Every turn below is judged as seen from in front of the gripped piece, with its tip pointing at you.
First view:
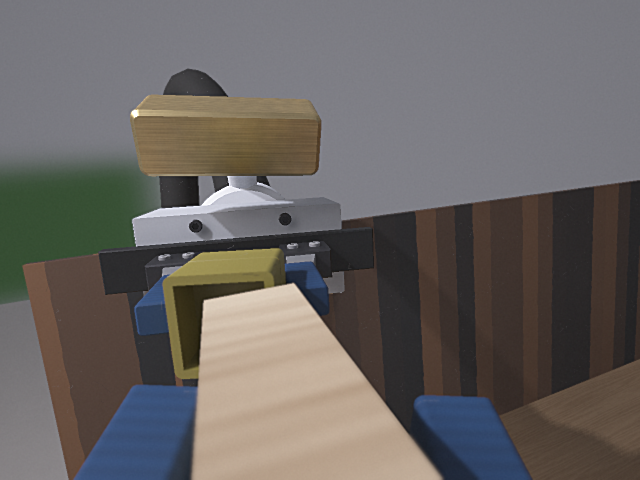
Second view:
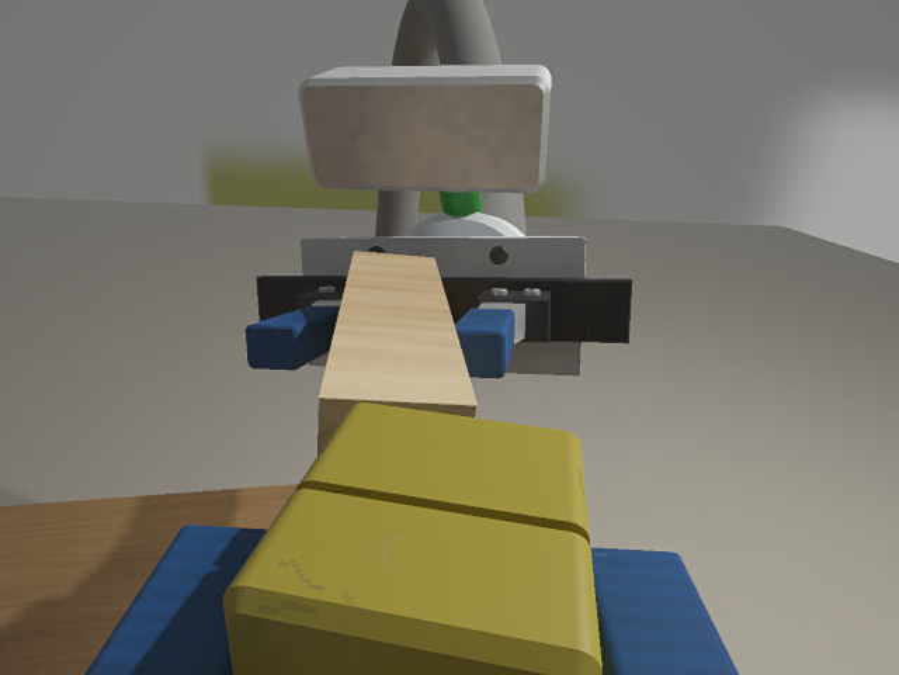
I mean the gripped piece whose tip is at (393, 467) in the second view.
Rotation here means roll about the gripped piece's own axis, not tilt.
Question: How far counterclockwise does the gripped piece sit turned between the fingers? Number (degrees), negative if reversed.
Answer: -9
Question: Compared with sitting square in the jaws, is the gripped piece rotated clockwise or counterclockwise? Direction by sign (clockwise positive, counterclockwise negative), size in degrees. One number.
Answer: 9
